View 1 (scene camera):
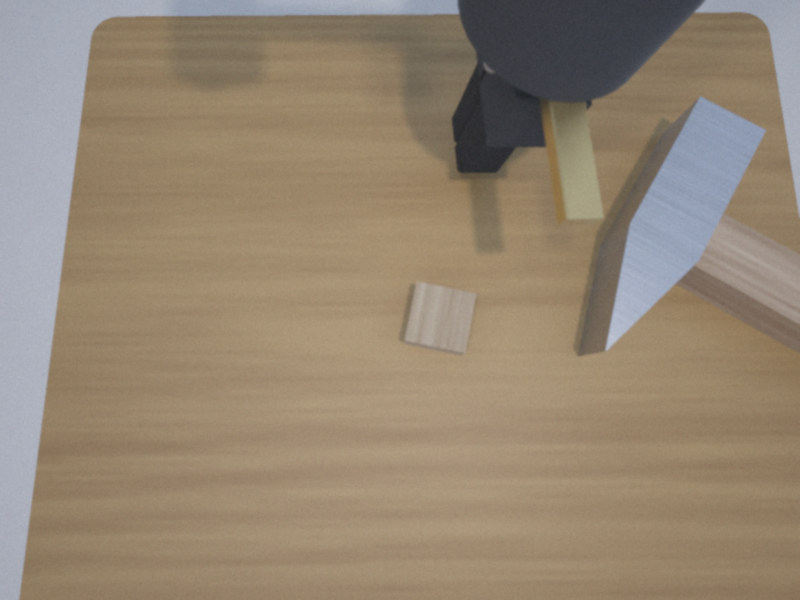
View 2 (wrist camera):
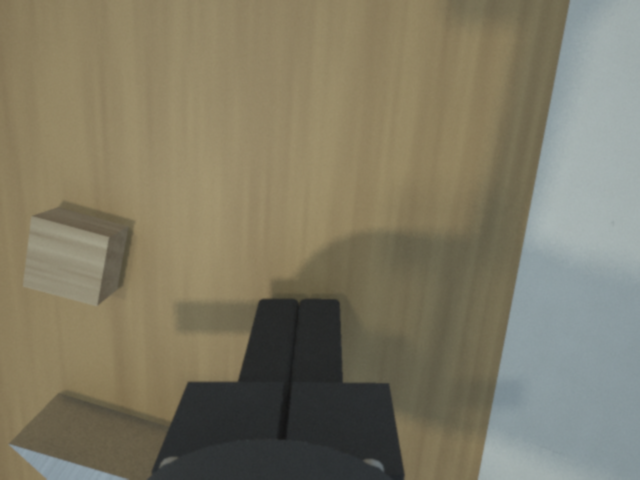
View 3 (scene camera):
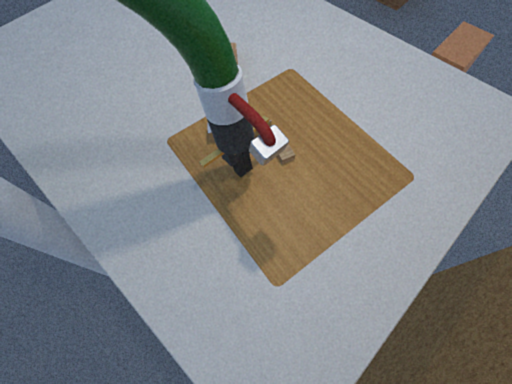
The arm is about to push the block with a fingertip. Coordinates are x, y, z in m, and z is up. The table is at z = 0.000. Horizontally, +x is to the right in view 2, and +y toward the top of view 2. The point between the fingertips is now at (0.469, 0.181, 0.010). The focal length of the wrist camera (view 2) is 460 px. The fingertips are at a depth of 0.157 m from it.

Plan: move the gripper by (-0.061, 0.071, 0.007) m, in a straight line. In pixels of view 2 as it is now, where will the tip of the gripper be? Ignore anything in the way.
(87, 104)

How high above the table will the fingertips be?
0.017 m

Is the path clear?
Yes.

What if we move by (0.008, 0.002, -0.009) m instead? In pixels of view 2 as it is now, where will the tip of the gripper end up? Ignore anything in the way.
(322, 304)

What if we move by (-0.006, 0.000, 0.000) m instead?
(282, 320)

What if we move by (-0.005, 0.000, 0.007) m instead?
(283, 329)
